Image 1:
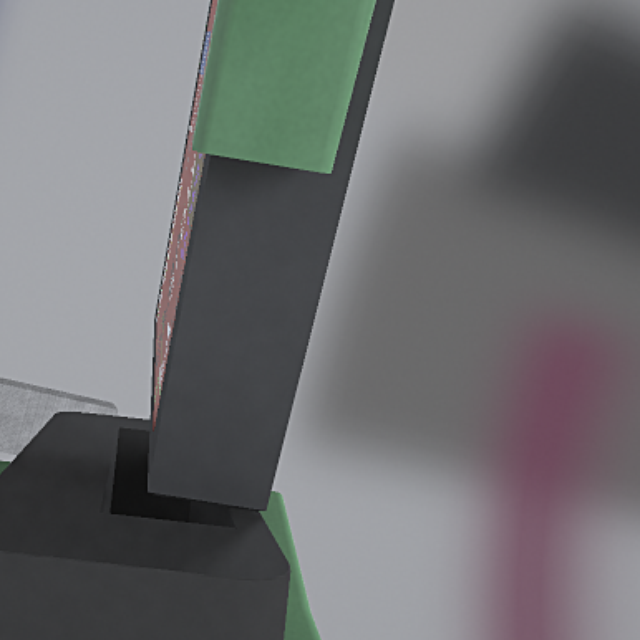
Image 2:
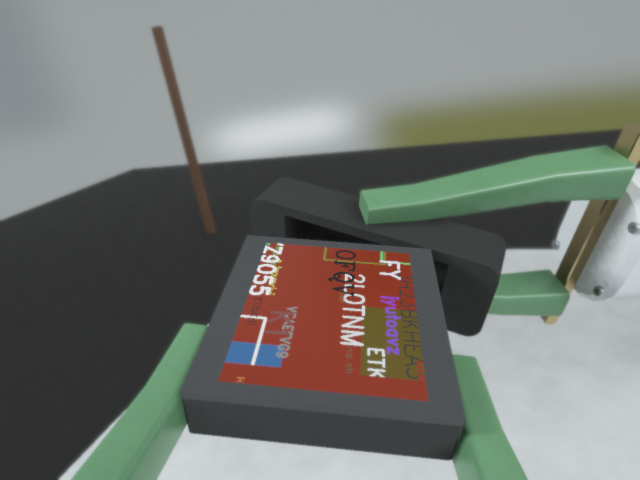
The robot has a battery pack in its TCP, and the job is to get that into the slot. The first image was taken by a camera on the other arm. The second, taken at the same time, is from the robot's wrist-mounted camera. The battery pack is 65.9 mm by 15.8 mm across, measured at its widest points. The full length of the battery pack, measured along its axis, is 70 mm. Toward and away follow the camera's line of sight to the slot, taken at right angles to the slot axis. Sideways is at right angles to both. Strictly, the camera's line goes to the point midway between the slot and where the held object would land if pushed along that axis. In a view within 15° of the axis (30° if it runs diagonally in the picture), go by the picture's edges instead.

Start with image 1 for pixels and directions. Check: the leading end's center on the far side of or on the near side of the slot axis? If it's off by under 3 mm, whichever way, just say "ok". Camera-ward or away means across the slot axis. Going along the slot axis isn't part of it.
far side
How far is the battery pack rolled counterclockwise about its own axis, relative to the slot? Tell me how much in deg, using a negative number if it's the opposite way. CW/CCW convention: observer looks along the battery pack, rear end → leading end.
1
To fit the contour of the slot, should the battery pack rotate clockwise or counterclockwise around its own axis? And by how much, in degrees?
1° clockwise
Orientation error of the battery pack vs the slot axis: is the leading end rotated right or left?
left
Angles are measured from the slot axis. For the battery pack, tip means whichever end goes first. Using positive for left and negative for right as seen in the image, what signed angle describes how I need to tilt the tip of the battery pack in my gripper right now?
-5°
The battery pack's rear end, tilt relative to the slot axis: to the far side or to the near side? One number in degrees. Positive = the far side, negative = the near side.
-20
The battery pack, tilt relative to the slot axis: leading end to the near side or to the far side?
far side
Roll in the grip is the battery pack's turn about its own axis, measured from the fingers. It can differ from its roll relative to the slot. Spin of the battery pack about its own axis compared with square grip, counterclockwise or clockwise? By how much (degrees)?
2° counterclockwise
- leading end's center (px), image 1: (195, 395)
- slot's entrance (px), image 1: (161, 463)
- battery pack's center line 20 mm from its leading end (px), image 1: (217, 288)
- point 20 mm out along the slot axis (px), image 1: (174, 344)
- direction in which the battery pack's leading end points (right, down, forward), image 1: [-0.15, 0.94, 0.32]
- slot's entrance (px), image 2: (359, 255)
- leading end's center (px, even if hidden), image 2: (336, 258)
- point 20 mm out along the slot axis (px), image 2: (339, 286)
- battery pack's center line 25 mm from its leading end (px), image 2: (332, 303)
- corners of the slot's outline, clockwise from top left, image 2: (284, 215), (448, 264), (439, 298), (285, 247)
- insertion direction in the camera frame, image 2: [0.43, -0.53, 0.73]
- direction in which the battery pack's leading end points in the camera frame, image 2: [0.09, -0.54, 0.83]
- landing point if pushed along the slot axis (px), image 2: (348, 241)
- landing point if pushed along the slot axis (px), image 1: (188, 461)
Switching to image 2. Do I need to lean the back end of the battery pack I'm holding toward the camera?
No.
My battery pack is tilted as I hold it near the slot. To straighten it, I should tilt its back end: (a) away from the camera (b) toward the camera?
a
